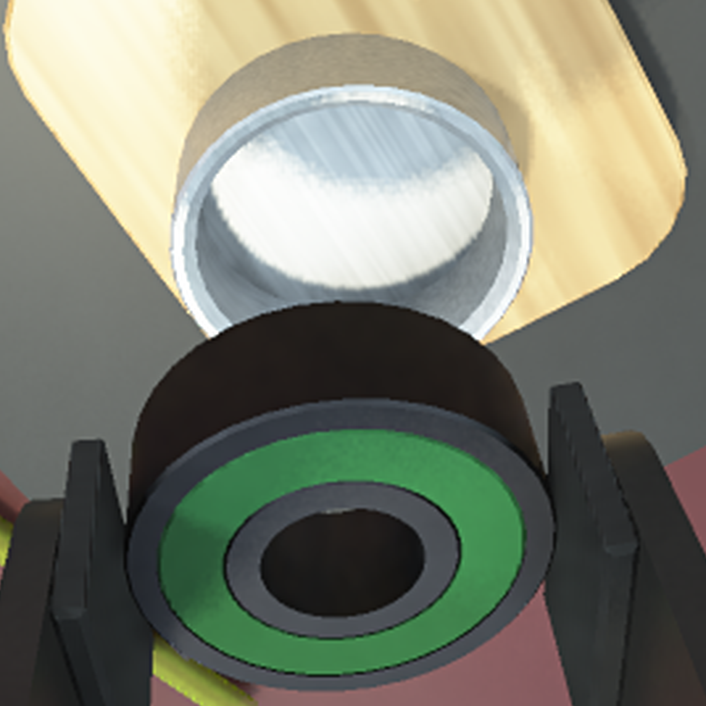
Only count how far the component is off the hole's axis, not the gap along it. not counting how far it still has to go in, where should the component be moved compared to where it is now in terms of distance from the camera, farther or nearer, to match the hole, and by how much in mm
farther, 1.5 mm
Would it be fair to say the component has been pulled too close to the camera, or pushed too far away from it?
pulled
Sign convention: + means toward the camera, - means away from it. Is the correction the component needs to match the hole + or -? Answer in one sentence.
The correction is -.
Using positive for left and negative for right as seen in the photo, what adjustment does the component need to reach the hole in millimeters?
-3.0 mm
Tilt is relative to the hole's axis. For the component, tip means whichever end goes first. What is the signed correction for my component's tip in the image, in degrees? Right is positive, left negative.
2°
